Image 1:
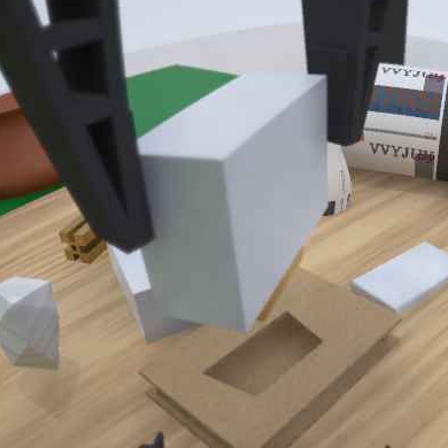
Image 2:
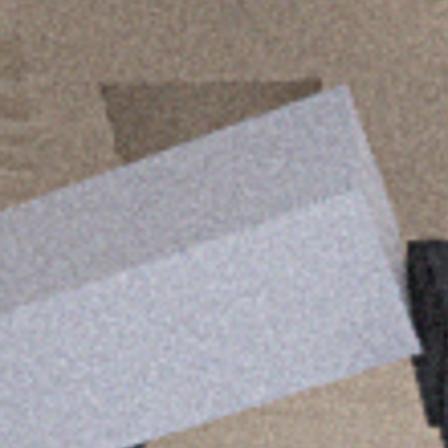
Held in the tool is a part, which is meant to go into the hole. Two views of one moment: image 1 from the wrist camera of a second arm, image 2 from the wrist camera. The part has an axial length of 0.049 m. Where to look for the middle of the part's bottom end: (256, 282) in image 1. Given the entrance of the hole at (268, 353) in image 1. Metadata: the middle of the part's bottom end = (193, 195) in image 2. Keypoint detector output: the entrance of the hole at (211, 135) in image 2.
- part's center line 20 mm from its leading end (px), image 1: (248, 218)
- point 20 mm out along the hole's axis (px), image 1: (264, 301)
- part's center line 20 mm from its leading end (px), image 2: (184, 249)
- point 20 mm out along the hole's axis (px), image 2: (209, 177)
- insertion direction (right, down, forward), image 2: [0.00, -0.46, 0.89]
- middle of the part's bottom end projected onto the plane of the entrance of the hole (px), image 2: (197, 135)
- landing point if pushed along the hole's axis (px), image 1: (262, 357)
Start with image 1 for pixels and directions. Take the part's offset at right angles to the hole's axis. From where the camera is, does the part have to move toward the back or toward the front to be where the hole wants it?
back
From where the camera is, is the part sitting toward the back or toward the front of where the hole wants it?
front
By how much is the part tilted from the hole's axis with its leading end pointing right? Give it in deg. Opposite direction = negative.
1
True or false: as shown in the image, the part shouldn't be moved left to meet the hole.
True
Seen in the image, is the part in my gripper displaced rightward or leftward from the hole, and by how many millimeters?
Leftward, 2 mm
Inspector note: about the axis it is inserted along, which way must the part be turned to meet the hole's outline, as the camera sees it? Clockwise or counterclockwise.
clockwise
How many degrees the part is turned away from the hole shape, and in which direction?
21° counterclockwise
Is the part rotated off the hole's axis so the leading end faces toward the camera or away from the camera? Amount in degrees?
1 degree away
